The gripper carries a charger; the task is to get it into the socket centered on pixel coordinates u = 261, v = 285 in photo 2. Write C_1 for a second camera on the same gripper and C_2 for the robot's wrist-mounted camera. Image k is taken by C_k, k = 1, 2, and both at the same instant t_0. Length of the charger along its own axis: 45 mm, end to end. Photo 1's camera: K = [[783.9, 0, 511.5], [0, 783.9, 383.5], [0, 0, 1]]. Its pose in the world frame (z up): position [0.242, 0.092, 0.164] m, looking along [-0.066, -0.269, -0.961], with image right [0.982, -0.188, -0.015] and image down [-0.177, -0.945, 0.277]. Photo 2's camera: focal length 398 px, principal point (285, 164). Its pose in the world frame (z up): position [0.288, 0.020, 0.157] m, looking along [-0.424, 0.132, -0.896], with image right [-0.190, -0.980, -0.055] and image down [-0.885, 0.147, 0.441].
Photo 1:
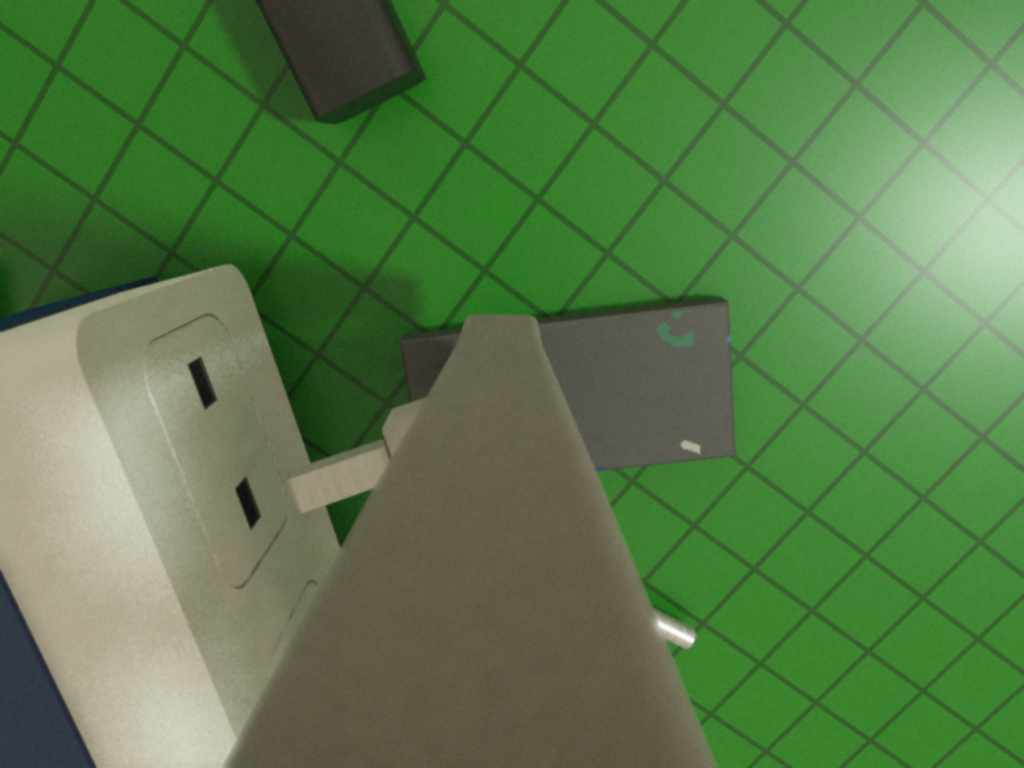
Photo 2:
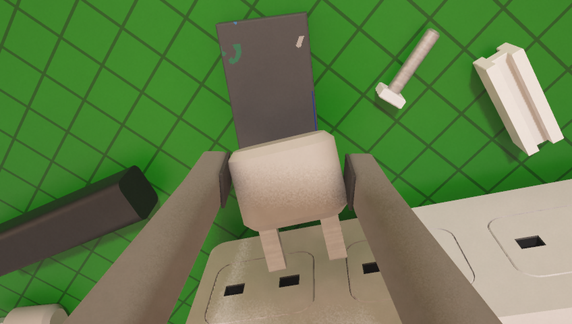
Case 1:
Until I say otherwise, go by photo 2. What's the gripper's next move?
Tilt the charger's tail end 4 degrees to the left and 16 degrees toward the viewer, pivoting on its tip. Roll it 3 degrees clockwise, as seen from its tail end. Move the charger 0.0189 m to the left and 0.0090 m away from the viewer. Then push it straight in.

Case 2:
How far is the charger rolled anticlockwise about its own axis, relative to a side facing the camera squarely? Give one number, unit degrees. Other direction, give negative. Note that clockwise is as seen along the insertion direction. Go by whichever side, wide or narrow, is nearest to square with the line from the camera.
-7

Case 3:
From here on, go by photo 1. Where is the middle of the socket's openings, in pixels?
(226, 444)

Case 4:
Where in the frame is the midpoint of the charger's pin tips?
(313, 550)

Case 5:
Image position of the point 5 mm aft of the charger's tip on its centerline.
(342, 539)

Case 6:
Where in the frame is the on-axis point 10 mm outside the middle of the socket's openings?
(282, 430)

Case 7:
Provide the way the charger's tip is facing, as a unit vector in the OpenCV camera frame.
[-0.93, 0.31, -0.19]

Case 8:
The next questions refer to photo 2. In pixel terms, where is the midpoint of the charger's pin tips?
(308, 263)

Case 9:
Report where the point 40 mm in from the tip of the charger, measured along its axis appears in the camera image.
(281, 155)

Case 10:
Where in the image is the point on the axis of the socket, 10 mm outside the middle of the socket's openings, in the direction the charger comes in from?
(254, 265)

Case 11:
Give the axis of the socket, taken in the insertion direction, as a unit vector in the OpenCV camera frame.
[0.25, 0.87, 0.42]

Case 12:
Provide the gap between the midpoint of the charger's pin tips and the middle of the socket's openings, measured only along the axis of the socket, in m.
0.0095 m

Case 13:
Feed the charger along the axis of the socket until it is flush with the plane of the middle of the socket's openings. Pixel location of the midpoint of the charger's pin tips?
(314, 283)

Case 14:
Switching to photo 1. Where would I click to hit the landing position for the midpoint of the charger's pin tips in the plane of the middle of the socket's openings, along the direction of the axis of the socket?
(260, 562)

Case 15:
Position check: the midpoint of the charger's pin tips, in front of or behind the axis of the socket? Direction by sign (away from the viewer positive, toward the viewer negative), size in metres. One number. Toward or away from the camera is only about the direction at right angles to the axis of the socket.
0.0035

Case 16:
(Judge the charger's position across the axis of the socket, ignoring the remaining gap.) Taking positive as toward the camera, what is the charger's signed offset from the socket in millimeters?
-3.5 mm
